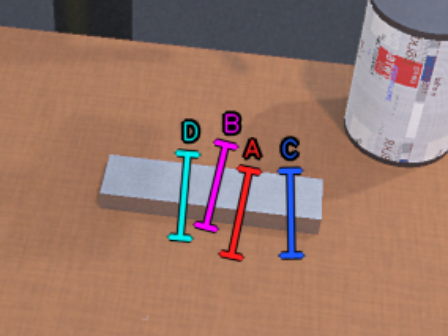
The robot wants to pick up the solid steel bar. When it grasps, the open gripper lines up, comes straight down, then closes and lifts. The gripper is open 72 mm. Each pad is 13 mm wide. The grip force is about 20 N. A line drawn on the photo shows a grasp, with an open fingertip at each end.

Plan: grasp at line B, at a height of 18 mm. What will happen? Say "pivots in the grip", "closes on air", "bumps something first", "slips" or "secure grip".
closes on air
